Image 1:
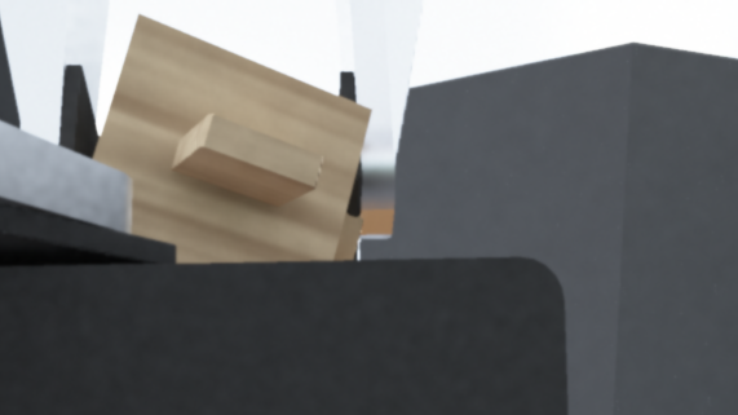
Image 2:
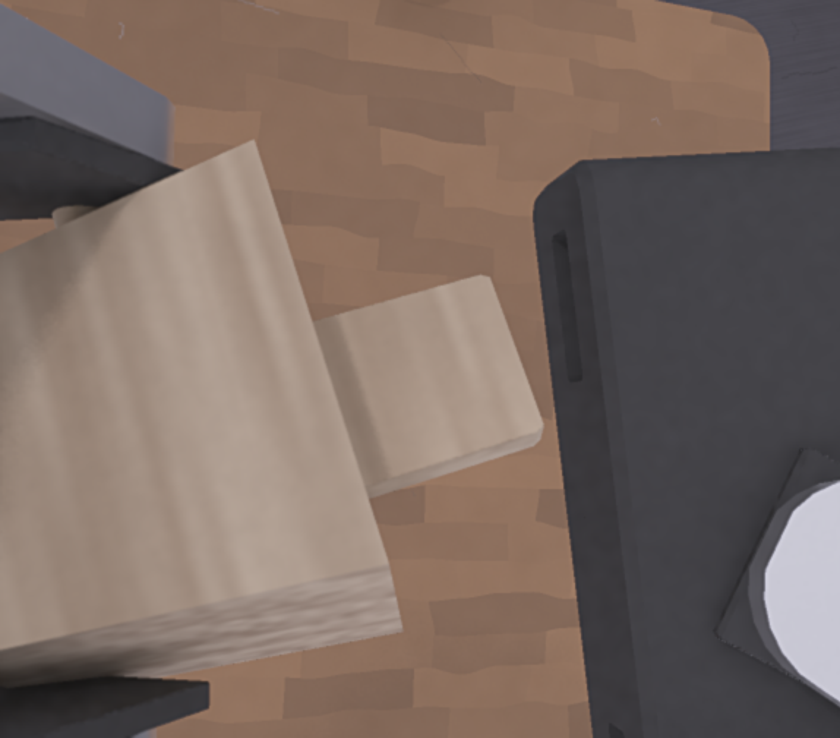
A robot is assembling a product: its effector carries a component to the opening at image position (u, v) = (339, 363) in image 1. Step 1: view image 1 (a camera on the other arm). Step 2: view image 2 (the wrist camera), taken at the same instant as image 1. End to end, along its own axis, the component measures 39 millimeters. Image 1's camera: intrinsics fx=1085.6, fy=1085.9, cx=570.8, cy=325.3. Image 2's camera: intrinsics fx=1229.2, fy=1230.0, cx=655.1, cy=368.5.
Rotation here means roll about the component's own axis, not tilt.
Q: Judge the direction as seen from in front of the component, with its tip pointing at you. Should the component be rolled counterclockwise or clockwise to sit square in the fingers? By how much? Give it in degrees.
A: 17° counterclockwise
